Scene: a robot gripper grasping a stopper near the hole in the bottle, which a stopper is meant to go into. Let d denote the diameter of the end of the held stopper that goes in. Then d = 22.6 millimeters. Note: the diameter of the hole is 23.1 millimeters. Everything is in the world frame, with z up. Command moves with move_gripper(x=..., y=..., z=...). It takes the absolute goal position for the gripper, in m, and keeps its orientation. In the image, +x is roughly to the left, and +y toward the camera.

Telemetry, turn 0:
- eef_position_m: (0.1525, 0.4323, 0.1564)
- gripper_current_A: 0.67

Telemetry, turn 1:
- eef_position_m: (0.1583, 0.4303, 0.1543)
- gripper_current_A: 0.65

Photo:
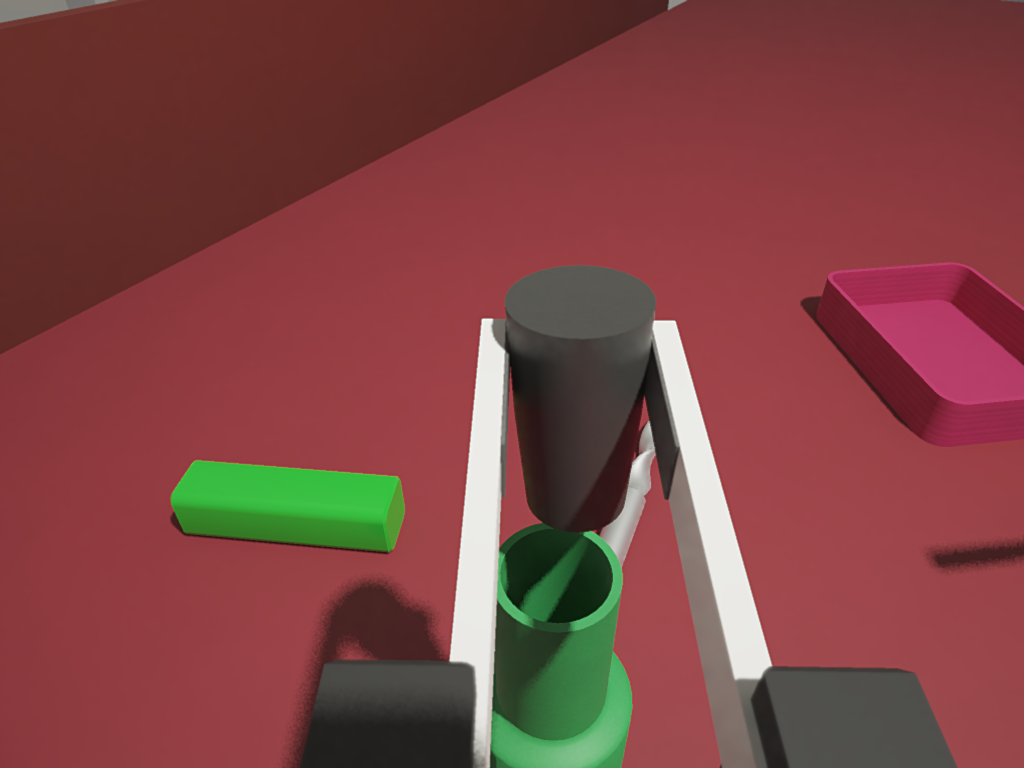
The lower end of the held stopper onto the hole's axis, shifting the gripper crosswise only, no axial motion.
move_gripper(x=0.1617, y=0.4355, z=0.1543)
